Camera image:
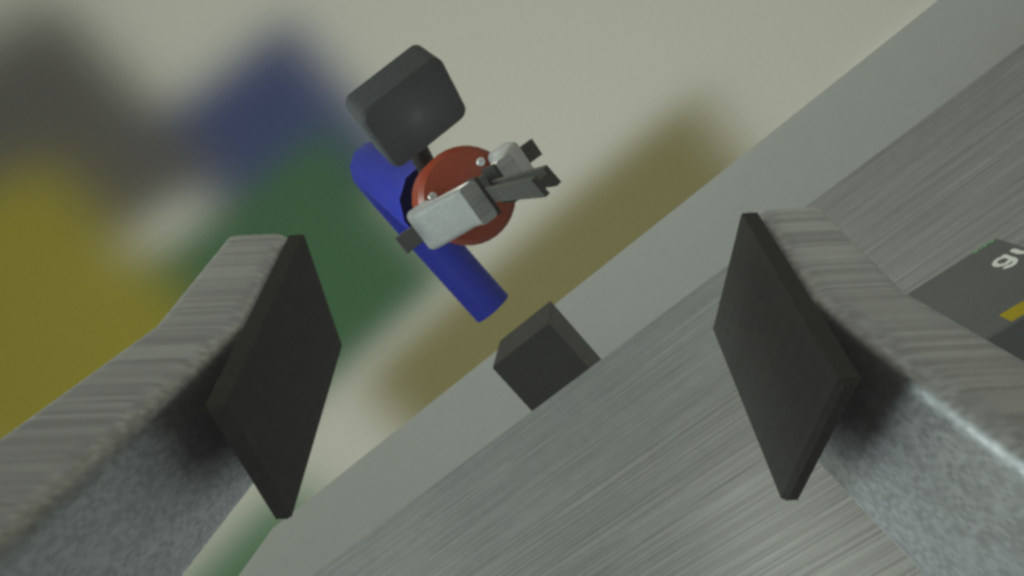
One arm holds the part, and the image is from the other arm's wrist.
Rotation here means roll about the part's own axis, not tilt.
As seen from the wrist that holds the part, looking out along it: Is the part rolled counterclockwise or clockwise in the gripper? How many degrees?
7° clockwise
